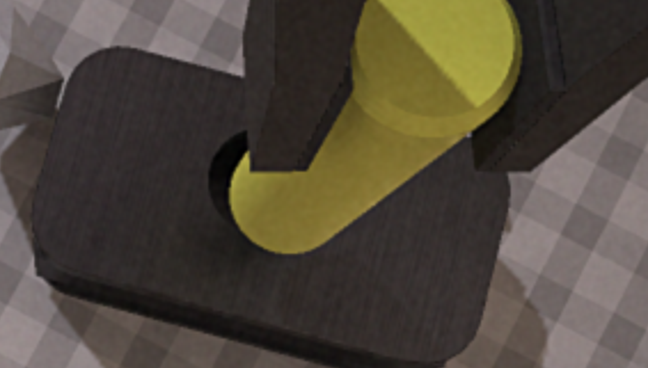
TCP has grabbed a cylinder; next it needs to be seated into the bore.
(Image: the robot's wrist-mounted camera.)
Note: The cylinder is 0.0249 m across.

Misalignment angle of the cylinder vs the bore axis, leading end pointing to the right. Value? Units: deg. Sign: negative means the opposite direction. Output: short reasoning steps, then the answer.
Leading end at (286, 198)
50 mm back along its center line: (361, 119)
If it were straight, that would be at (361, 119)
The difference has a component of 0.0 px to the left
At about 6.13 px/mm, that's 0.0 / 6.13 = 0.0 mm
Its tail end leans asin(0.0 / 50) = 0° that way
So: 0
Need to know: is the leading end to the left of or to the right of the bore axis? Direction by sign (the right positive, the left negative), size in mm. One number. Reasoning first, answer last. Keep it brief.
Leading end at (286, 198), bore at (262, 181)
Gap along the axis ≈ 21.8 mm
Pushed straight in, it lands at (263, 222)
Its miss has a component of 0.2 px to the right
Scale that way ≈ 4.22 px/mm
Offset = 0.2 / 4.22 = 0.0 mm
So: 0.0
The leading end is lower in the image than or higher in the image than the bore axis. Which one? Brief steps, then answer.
Leading end at (286, 198), bore at (262, 181)
Gap along the axis ≈ 21.8 mm
Pushed straight in, it lands at (263, 222)
Its miss has a component of 41.0 px toward the bottom of the picture
Scale that way ≈ 4.14 px/mm
Offset = 41.0 / 4.14 = 9.9 mm
So: Lower
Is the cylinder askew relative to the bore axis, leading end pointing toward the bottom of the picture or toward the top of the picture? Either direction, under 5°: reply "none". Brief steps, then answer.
Leading end at (286, 198)
50 mm back along its center line: (361, 119)
If it were straight, that would be at (361, 119)
The difference has a component of 0.0 px toward the top of the picture
At about 5.98 px/mm, that's 0.0 / 5.98 = 0.0 mm
Its tail end leans asin(0.0 / 50) = 0° that way
So: none
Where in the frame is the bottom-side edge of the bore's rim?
(263, 235)
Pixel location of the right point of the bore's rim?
(317, 181)
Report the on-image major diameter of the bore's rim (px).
110
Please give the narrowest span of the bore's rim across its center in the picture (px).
107
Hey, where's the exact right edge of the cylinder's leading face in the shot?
(334, 198)
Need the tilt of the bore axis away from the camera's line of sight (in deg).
20
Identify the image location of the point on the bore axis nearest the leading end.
(285, 153)
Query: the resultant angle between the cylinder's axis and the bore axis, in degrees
0
